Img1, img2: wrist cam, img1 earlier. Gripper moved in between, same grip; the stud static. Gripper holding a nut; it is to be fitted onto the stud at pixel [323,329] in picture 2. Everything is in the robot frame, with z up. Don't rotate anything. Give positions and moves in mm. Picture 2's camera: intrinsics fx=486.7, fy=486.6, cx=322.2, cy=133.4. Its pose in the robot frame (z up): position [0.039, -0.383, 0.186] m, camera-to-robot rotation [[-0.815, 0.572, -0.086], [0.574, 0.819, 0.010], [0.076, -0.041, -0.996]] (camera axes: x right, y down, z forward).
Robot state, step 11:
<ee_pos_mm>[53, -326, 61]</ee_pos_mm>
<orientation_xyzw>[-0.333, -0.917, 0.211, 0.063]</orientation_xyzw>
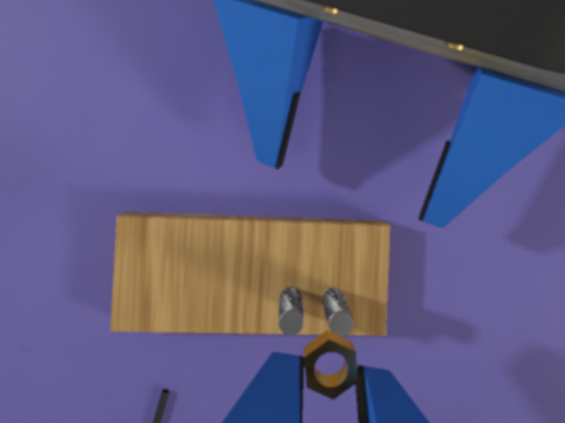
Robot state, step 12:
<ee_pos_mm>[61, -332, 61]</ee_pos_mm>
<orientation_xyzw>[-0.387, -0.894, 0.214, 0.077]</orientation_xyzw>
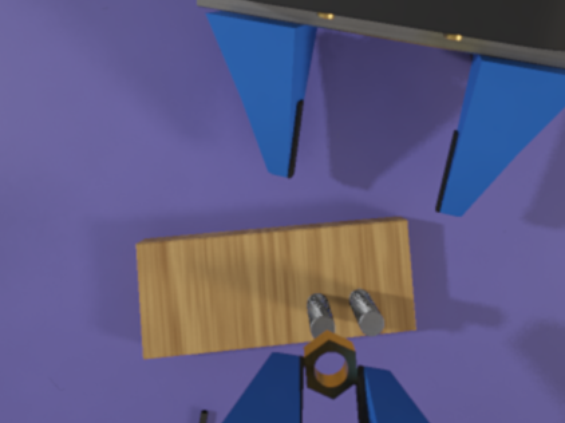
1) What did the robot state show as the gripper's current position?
[61, -332, 61]
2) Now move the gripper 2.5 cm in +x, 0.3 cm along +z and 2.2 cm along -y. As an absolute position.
[86, -354, 64]
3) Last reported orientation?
[-0.387, -0.894, 0.214, 0.077]
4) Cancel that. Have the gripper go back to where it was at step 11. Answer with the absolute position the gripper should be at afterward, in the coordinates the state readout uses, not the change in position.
[53, -326, 61]
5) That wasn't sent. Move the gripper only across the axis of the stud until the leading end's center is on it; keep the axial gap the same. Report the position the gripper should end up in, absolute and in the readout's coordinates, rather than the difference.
[61, -332, 61]
